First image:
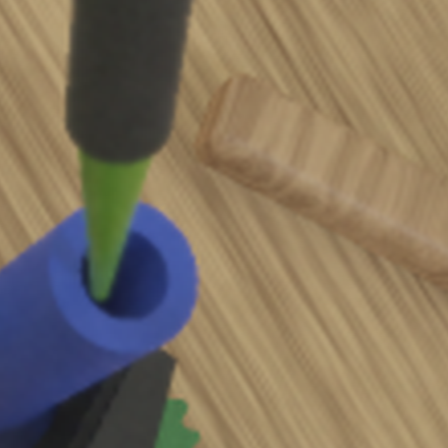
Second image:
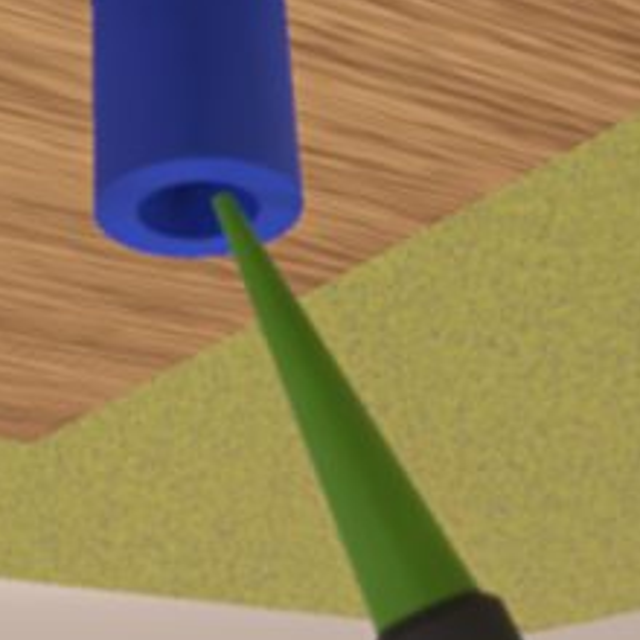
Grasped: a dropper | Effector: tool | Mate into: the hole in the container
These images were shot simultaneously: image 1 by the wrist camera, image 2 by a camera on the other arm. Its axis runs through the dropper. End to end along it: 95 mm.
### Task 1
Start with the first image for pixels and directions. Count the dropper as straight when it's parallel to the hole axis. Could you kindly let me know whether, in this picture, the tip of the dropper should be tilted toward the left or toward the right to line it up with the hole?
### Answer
The tip should be tilted toward the left.
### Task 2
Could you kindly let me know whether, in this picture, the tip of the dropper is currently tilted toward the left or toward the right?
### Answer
The tip is tilted toward the right.
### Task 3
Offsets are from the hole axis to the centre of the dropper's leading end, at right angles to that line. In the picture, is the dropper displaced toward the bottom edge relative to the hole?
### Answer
Yes
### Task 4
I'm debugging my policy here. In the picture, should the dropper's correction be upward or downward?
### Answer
Upward
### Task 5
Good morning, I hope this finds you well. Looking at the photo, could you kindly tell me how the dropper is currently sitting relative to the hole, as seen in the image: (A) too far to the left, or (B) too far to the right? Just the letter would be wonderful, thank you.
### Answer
A
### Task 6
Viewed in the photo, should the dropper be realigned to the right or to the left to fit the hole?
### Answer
Right
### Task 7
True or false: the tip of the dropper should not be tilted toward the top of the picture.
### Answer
False
